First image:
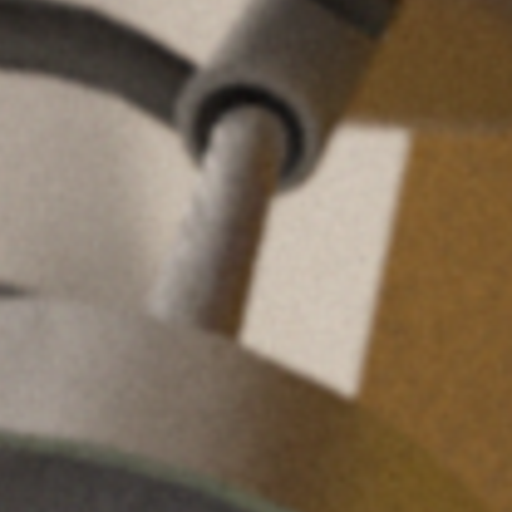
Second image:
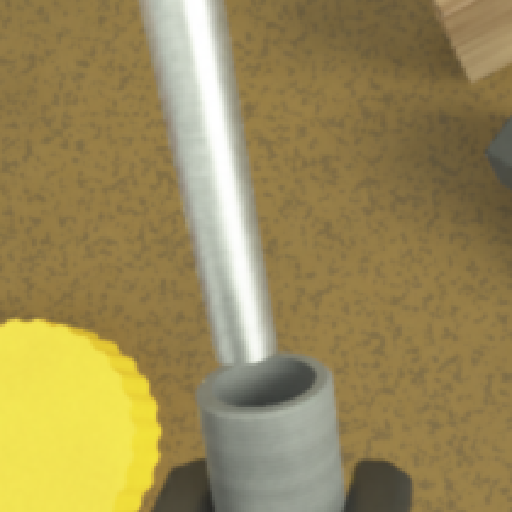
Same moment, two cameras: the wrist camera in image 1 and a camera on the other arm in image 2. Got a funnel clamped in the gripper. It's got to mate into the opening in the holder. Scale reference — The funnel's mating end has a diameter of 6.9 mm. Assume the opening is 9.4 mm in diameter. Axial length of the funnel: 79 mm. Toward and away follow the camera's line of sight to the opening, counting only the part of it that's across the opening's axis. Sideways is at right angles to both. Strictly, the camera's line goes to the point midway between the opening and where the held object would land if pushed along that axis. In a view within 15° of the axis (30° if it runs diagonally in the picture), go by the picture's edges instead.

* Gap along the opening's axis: 2.7 mm
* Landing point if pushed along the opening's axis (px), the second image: [250, 379]
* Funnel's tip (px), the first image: [251, 139]
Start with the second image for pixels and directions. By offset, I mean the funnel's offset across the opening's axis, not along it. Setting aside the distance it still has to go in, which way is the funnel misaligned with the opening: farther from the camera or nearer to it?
Farther
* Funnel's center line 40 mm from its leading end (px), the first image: [163, 425]
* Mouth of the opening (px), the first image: [248, 135]
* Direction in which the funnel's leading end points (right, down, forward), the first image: [0.02, -0.53, 0.85]
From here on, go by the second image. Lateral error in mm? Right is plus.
-1.2 mm
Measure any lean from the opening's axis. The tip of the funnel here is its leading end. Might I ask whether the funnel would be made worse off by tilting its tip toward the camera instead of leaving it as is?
Yes
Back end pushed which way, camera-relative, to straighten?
Toward the camera.
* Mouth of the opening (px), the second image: [264, 381]
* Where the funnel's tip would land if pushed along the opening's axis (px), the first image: [260, 124]
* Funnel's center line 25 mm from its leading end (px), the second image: [195, 75]
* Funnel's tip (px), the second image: [246, 353]
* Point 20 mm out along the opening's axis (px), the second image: [236, 172]
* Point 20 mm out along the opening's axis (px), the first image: [173, 262]
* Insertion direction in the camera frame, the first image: [0.15, -0.54, 0.83]
